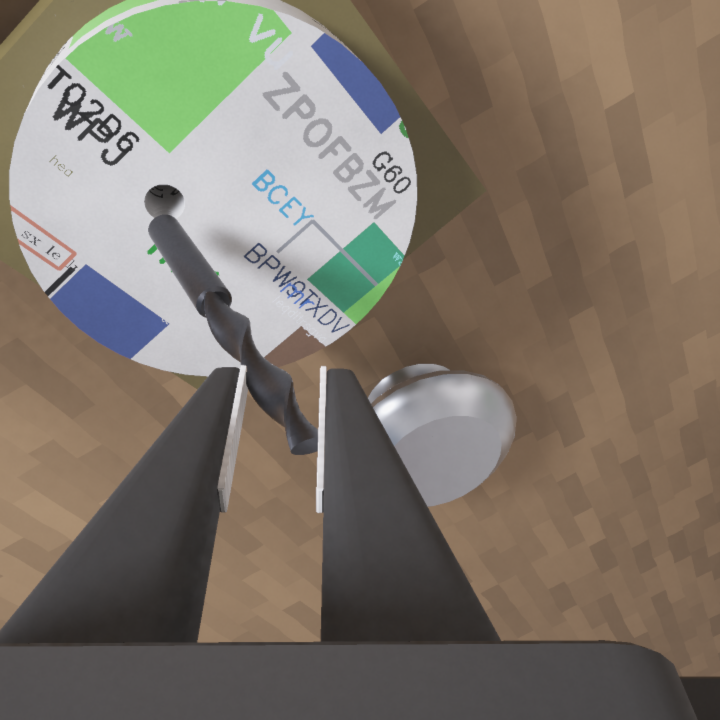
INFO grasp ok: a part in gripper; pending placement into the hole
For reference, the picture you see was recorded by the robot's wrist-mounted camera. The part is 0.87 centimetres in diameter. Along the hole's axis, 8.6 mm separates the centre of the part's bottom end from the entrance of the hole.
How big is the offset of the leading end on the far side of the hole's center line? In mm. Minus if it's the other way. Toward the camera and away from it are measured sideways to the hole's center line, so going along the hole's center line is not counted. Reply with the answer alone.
3.5

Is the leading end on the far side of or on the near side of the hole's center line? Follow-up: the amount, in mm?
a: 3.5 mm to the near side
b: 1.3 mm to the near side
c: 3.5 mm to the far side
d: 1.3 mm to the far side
c

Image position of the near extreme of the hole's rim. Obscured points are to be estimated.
(163, 184)

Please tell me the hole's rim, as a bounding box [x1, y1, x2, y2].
[144, 184, 184, 220]

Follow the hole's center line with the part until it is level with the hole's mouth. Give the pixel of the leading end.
(162, 214)

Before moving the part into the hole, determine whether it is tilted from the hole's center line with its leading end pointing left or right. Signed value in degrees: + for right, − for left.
-15

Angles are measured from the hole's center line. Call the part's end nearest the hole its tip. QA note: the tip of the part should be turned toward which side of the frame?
Right

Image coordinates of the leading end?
(163, 227)

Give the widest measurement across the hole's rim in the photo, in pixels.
41

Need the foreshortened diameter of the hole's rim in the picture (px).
36

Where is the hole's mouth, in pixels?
(164, 202)
